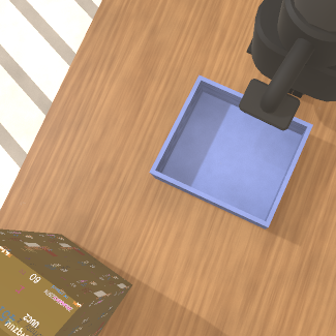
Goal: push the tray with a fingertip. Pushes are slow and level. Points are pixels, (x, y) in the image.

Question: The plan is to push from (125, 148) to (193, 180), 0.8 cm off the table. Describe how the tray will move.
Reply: It slides, and turns counterclockwise by about 25° (seen from above).
